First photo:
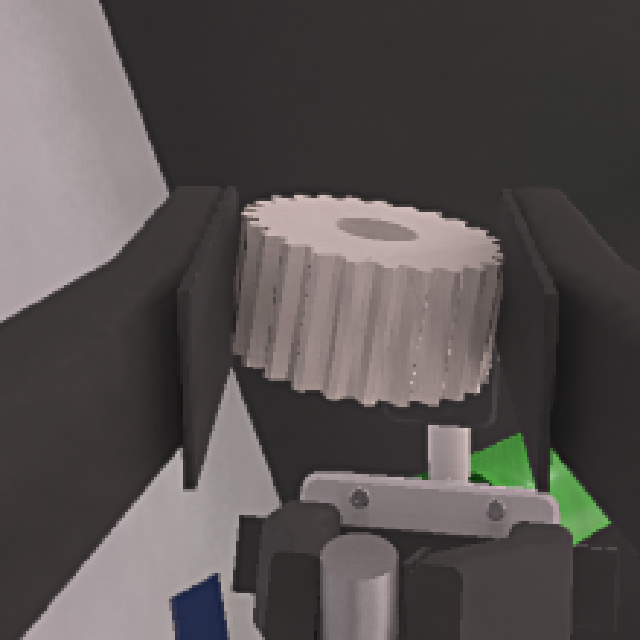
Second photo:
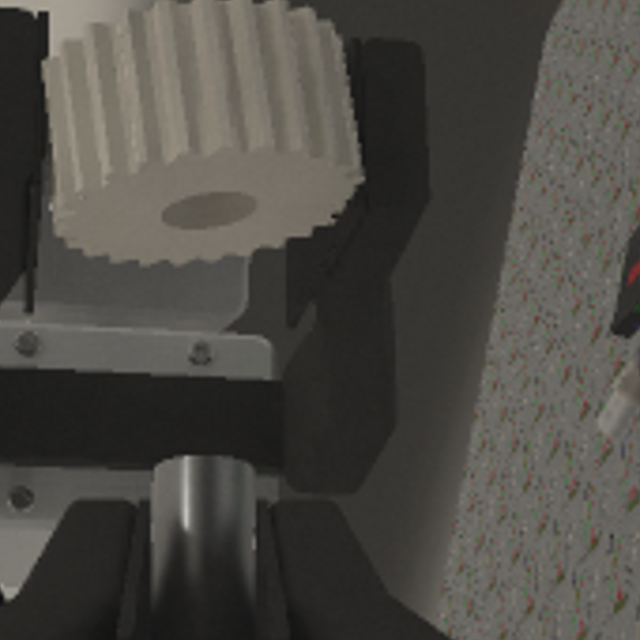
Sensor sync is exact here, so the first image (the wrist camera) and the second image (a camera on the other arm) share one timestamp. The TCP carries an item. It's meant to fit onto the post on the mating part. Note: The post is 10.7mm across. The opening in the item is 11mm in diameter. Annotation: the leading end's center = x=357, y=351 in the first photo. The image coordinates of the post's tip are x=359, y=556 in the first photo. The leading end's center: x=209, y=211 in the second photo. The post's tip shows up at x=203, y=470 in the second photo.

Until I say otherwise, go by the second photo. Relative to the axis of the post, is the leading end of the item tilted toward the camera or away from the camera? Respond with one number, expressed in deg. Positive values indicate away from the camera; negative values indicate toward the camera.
6

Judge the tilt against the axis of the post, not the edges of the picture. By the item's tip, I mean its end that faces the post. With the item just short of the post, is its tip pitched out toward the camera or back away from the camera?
Back away from the camera

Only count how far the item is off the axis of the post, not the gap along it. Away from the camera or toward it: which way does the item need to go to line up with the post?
away

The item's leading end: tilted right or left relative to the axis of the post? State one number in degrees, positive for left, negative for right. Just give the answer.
-8

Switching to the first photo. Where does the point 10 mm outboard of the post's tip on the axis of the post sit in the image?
x=359, y=491

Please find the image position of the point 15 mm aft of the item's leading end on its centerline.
x=374, y=243

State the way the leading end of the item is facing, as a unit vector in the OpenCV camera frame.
[-0.15, 0.97, 0.16]

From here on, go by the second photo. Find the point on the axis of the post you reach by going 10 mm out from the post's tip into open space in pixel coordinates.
x=203, y=382

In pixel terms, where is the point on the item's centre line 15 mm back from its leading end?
x=191, y=87

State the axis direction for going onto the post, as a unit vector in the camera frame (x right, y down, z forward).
[0.00, 0.95, -0.30]

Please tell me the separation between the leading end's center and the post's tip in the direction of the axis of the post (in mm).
29.6 mm

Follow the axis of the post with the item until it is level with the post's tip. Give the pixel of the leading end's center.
x=209, y=464

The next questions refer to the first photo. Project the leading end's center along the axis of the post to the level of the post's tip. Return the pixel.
x=356, y=547

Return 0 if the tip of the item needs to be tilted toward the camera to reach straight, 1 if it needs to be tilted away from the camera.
1

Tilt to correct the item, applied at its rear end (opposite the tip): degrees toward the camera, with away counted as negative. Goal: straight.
5°
